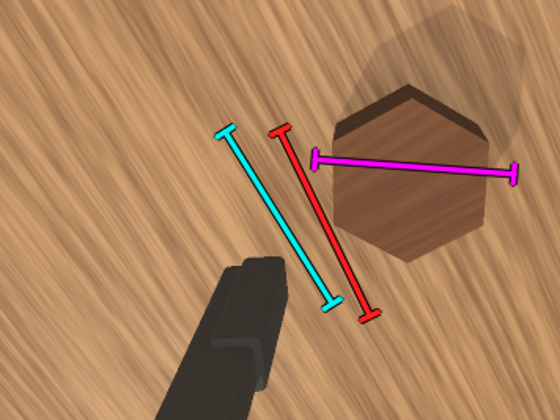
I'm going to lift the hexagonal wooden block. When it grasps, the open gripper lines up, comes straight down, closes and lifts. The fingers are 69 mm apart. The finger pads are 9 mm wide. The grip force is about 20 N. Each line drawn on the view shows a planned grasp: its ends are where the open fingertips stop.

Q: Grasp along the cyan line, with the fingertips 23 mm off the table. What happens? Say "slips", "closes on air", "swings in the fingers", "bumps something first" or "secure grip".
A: closes on air
